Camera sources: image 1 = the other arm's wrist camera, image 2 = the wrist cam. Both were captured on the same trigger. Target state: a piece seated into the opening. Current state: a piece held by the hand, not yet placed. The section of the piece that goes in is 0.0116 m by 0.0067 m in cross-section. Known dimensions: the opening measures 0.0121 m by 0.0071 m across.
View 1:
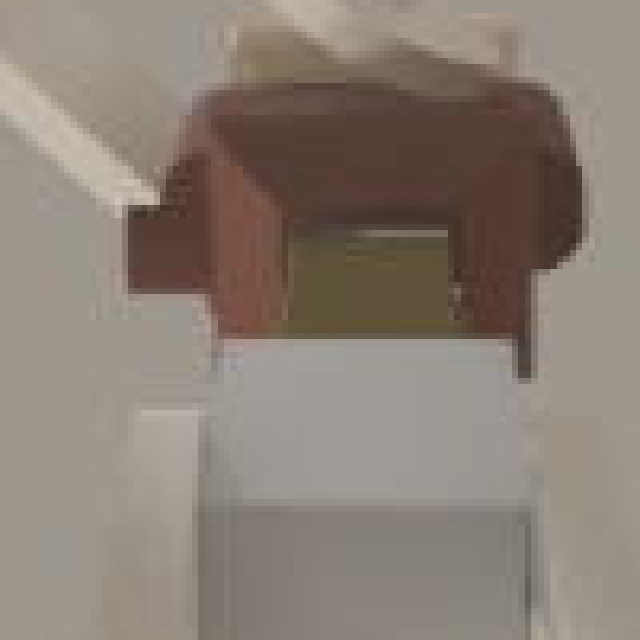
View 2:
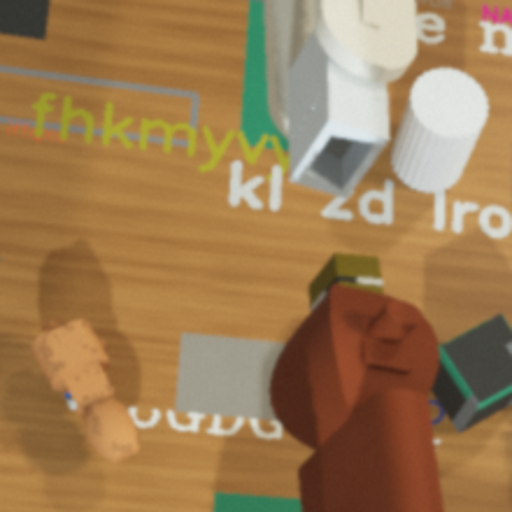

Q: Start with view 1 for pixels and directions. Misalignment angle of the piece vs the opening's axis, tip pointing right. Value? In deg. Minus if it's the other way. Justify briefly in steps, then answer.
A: Tip at [370, 305]
50 mm back along its center line: [375, 151]
If it were straight, that would be at [372, 94]
The difference has a component of 3.4 px right
At about 13.78 px/mm, that's 3.4 / 13.78 = 0.2 mm
Its rear end leans asin(0.2 / 50) = 0° that way
So: 0
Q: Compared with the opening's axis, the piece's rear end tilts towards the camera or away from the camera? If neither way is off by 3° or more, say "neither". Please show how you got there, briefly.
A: Tip at [370, 305]
50 mm back along its center line: [375, 151]
If it were straight, that would be at [372, 94]
The difference has a component of 56.2 px away from the camera
At about 13.37 px/mm, that's 56.2 / 13.37 = 4.2 mm
Its rear end leans asin(4.2 / 50) = 5° that way, so its tip points towards the camera
So: away
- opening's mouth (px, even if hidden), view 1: [367, 431]
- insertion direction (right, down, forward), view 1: [-0.02, 0.34, -0.94]
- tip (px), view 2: [340, 272]
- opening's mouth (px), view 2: [338, 160]
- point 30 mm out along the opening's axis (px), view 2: [342, 318]
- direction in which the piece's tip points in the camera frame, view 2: [-0.11, -0.91, 0.41]
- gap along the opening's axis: 21.7 mm
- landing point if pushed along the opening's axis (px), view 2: [337, 161]
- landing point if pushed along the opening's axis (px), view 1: [369, 430]
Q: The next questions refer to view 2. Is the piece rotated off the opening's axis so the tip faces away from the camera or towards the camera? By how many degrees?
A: 2° towards
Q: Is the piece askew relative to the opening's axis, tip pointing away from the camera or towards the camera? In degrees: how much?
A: 2° towards
